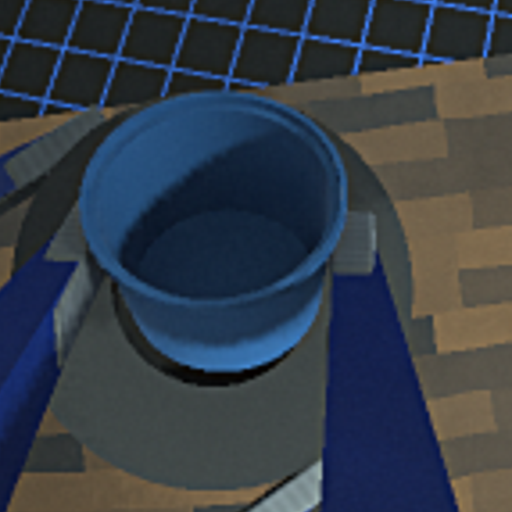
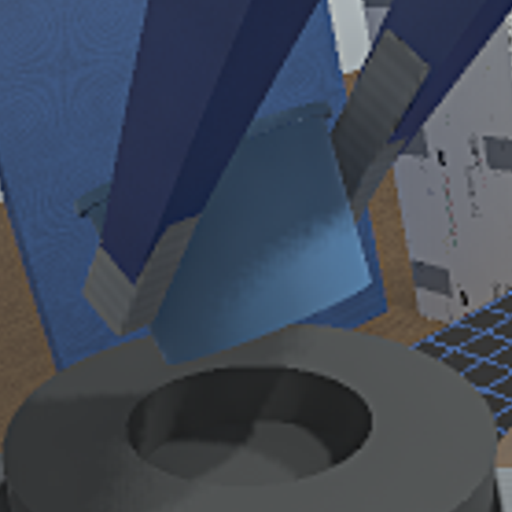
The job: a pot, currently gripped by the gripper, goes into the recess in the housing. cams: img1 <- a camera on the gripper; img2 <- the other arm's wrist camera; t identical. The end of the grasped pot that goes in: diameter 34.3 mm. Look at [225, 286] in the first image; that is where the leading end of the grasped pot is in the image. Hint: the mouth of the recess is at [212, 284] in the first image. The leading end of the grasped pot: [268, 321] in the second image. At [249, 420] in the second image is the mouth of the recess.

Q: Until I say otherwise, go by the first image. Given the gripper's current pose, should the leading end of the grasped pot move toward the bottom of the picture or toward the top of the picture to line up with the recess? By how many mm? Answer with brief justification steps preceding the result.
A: Leading end at [225, 286], recess at [212, 284]
Gap along the axis ≈ 16.4 mm
Pushed straight in, it lands at [231, 293]
Its miss has a component of 8.2 px toward the bottom of the picture
Scale that way ≈ 5.14 px/mm
Offset = 8.2 / 5.14 = 1.6 mm
=> Up, 1.6 mm

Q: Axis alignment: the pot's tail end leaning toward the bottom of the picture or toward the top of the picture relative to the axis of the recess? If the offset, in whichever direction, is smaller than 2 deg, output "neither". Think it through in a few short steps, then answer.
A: Leading end at [225, 286]
20 mm back along its center line: [216, 221]
If it were straight, that would be at [216, 275]
The difference has a component of 56.4 px toward the top of the picture
At about 6.14 px/mm, that's 56.4 / 6.14 = 9.2 mm
Its tail end leans asin(9.2 / 20) = 27° that way, so its leading end points toward the bottom of the picture
=> Up

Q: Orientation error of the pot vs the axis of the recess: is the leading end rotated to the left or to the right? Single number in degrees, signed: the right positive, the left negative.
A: 1

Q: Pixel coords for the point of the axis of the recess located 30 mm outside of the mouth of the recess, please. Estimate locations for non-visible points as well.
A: [197, 269]

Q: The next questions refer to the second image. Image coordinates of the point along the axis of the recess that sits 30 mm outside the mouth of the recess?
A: [242, 243]

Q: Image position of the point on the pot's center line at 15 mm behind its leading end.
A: [232, 232]

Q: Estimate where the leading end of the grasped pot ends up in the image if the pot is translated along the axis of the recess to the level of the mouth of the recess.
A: [271, 414]

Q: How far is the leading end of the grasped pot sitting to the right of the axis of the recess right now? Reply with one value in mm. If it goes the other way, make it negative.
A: 3.7

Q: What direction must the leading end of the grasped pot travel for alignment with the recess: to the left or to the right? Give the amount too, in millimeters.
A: Left, 3.7 mm
